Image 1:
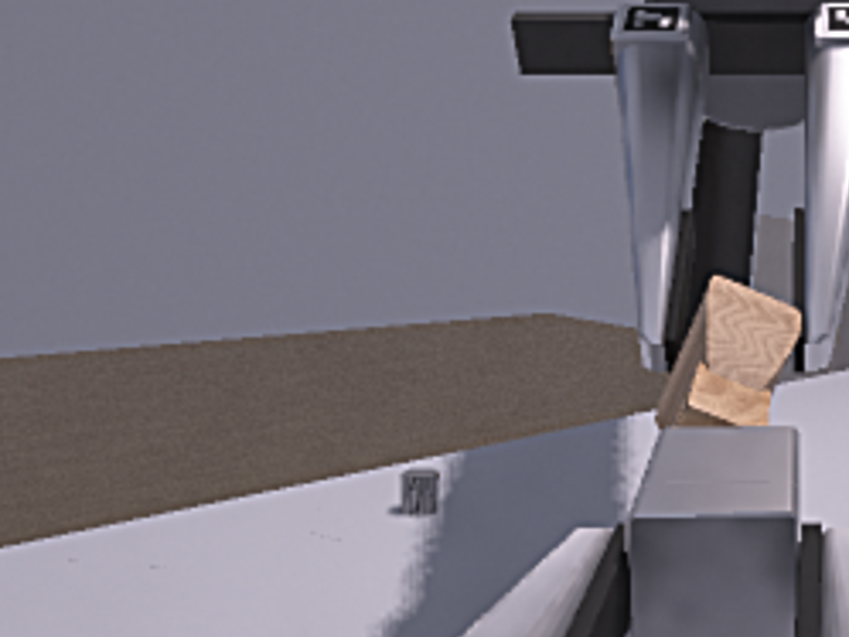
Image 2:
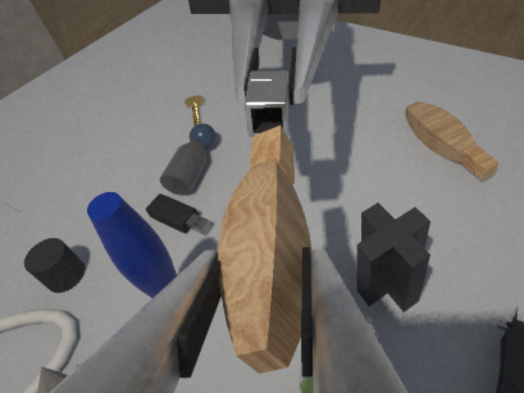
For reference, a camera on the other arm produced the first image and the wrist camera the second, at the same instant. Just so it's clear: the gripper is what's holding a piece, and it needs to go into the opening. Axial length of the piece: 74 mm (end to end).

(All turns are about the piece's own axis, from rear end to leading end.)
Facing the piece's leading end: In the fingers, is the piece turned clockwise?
Yes
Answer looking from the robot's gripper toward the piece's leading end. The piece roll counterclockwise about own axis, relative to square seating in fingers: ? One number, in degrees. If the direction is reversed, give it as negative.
23.7
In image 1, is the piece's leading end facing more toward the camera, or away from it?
Toward
